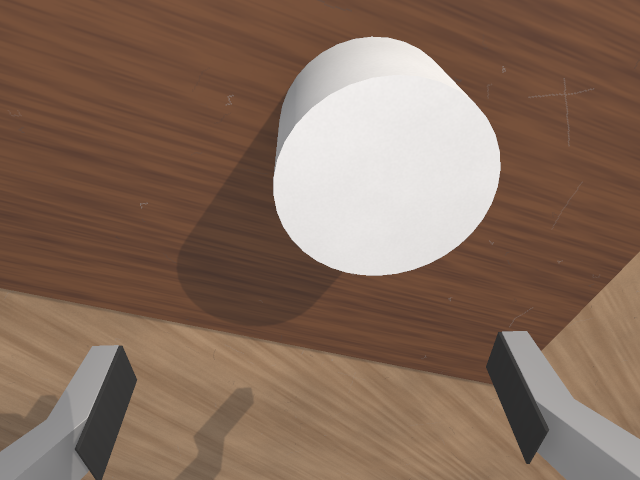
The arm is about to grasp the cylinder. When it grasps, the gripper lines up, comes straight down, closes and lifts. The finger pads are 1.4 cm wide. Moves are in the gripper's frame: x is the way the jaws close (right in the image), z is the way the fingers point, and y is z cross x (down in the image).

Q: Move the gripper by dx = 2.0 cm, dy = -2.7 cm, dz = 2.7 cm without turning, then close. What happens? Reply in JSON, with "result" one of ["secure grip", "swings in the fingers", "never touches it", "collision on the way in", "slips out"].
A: {"result": "never touches it"}

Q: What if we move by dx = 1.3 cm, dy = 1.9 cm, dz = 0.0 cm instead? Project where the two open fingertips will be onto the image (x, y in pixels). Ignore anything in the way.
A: (199, 405) and (523, 393)

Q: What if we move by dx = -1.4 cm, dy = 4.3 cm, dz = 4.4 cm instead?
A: (161, 340) and (391, 332)

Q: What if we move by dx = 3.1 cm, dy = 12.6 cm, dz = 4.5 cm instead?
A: (288, 444) and (463, 437)
